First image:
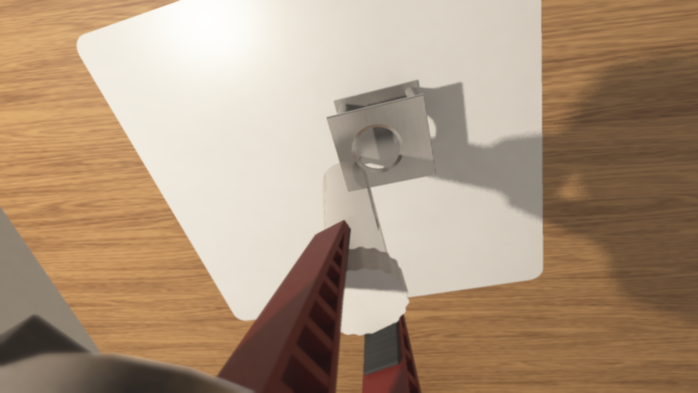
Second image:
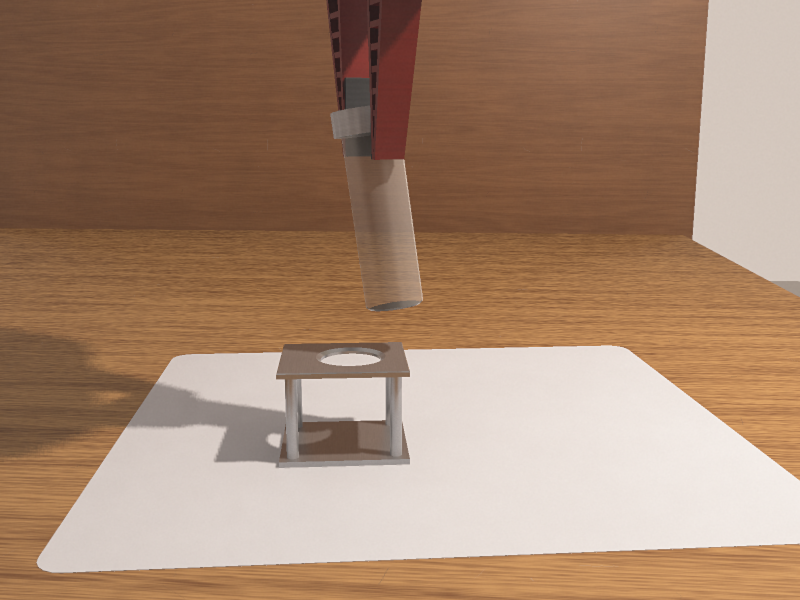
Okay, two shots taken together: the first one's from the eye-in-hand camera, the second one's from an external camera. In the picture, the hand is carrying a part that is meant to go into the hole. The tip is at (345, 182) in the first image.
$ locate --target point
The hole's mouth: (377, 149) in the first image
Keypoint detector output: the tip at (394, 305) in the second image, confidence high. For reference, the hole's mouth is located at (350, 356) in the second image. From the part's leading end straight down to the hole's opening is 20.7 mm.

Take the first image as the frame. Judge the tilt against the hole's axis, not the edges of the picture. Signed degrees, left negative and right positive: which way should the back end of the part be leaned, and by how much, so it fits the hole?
-8.3°
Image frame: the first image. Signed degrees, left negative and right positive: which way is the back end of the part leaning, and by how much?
+8.3°
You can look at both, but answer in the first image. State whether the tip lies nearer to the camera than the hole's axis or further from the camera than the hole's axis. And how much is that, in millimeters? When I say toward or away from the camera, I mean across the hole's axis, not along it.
further, 12.4 mm
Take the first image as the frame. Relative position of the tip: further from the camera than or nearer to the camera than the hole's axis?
further
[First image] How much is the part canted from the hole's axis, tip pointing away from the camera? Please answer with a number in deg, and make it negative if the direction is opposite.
-1.1
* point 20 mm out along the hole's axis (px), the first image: (377, 163)
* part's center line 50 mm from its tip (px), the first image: (353, 238)
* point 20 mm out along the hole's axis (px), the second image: (350, 311)
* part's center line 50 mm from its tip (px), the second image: (378, 192)
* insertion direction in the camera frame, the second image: [0.00, 0.98, 0.20]
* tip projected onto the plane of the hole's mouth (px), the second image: (394, 351)
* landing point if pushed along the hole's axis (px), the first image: (347, 166)
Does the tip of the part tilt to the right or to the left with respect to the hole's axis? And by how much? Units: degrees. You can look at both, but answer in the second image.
right, 7.7 degrees
